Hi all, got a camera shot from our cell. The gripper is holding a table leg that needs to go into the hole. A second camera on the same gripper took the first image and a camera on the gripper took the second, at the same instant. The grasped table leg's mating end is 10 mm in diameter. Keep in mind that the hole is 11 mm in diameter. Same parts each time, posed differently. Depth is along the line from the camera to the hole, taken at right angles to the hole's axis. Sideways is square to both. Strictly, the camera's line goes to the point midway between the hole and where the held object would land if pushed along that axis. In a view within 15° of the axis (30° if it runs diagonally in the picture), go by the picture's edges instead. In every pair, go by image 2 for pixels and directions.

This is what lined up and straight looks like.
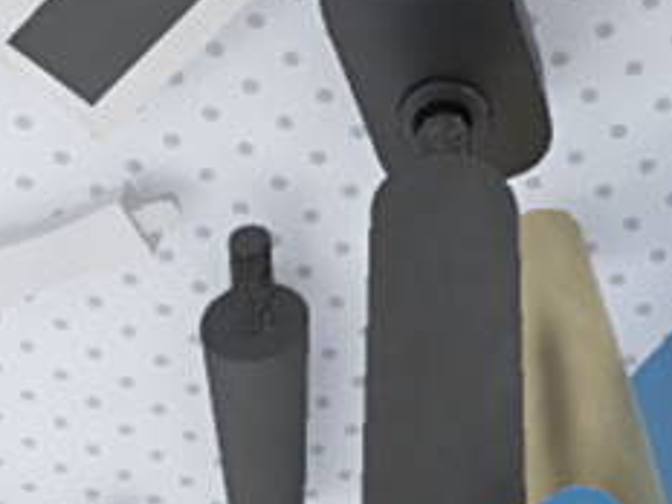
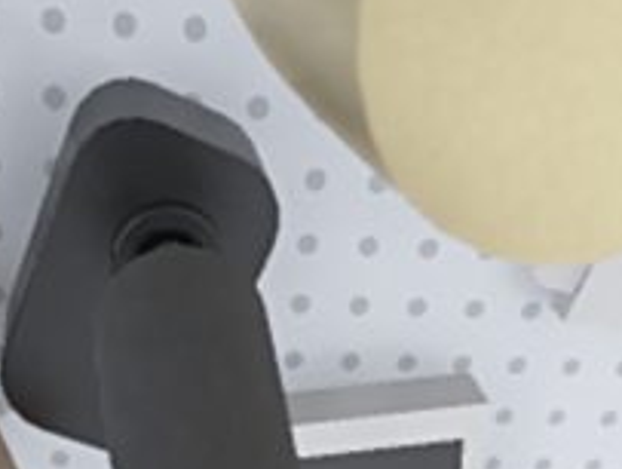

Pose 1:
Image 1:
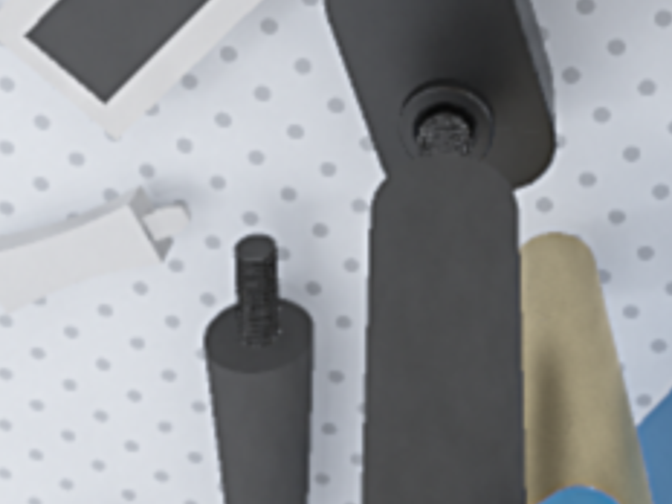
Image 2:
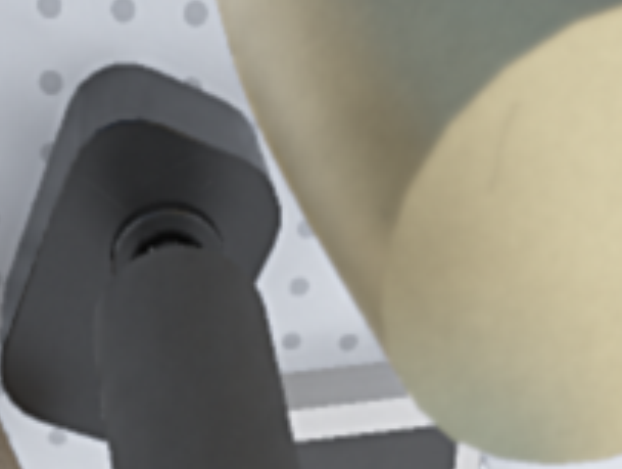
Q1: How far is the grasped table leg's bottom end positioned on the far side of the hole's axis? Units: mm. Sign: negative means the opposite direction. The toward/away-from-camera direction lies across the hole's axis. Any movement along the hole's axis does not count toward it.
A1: 0

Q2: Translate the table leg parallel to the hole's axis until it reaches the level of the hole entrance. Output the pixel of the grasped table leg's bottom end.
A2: [169, 267]

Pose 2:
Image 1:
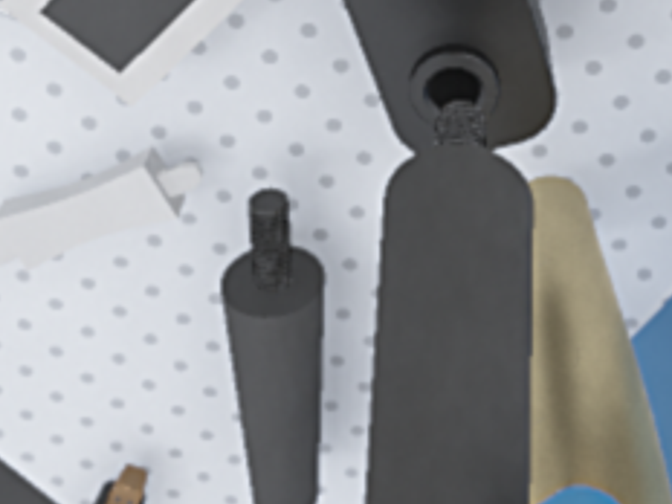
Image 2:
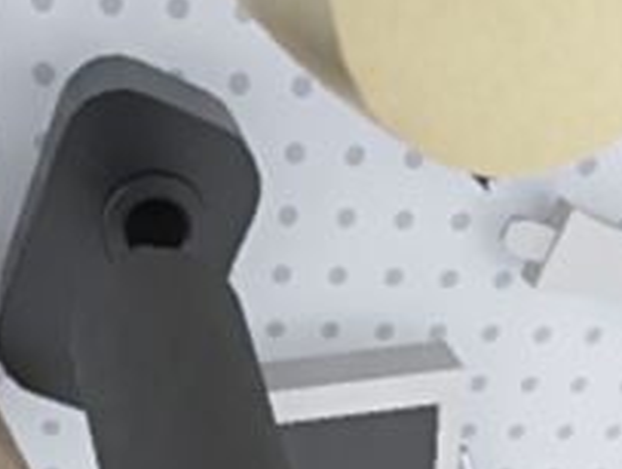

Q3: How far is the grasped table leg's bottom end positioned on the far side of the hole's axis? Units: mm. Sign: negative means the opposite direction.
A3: 1

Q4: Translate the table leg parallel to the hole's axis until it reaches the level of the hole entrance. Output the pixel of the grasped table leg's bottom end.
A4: [137, 242]

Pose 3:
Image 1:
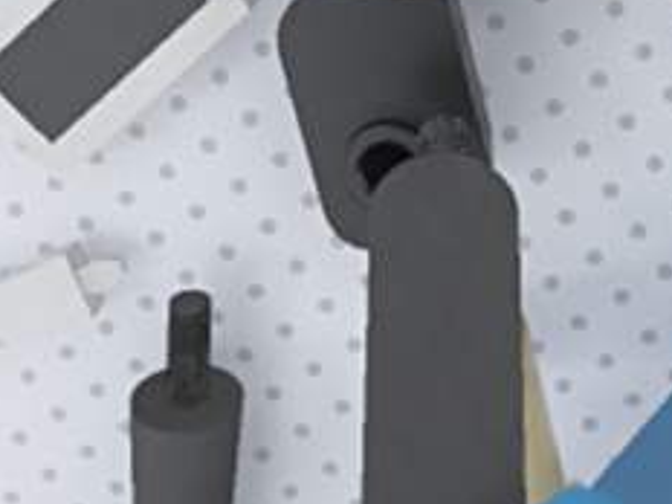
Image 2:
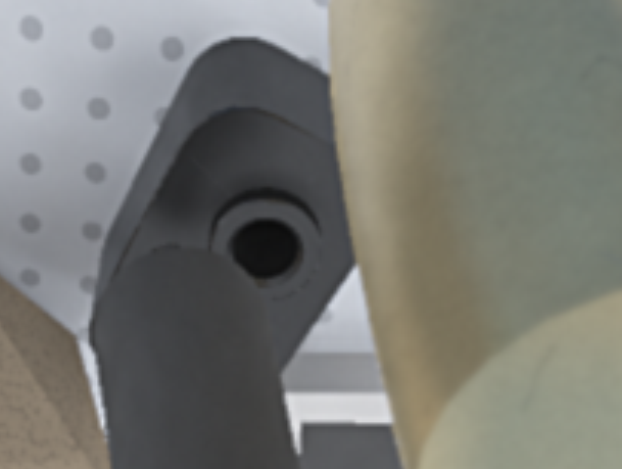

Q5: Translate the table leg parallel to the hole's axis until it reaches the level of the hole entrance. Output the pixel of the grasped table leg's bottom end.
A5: [172, 251]

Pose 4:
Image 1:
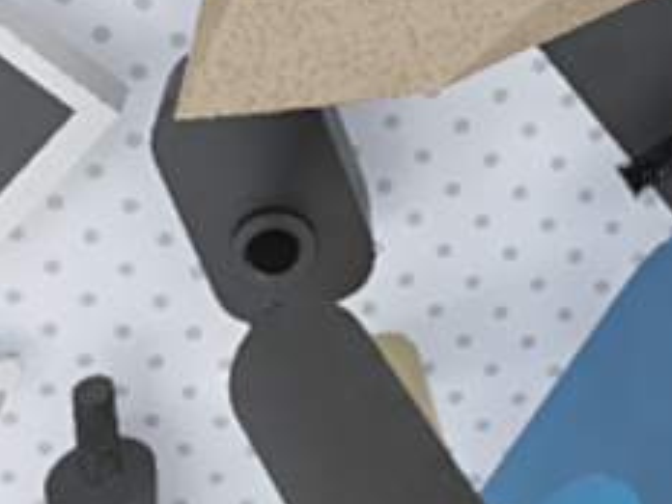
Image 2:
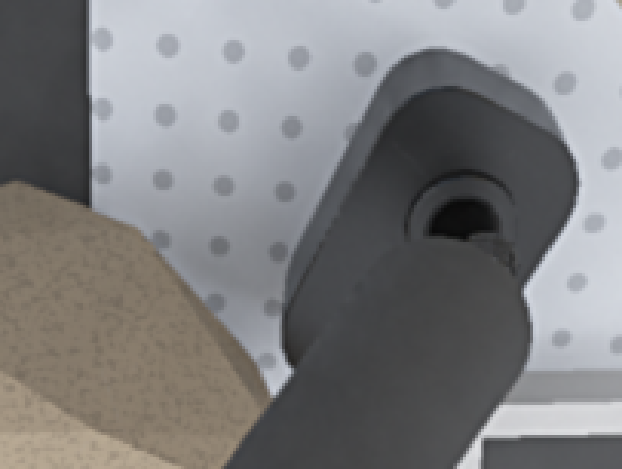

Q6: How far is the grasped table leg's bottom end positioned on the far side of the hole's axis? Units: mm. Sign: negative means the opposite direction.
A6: -2

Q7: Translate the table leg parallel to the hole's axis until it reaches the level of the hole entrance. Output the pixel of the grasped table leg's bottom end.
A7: [475, 217]

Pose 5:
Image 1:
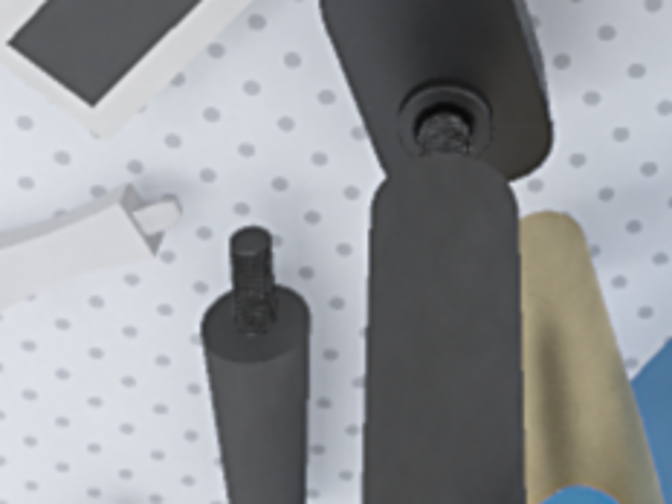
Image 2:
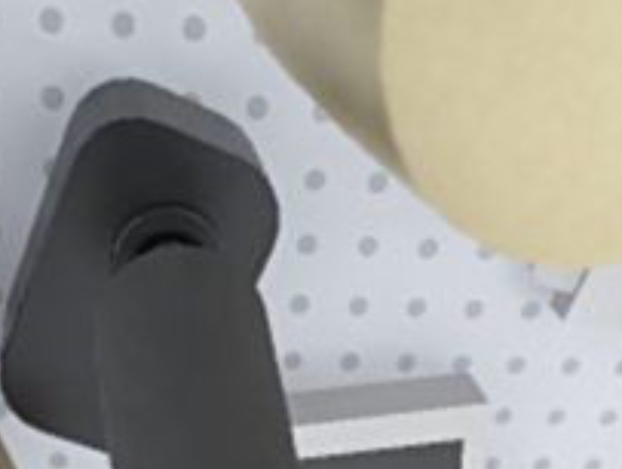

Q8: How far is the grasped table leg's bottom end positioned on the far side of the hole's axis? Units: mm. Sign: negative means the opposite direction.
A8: 0

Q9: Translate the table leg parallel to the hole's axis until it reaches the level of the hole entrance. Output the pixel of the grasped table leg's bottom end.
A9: [169, 267]
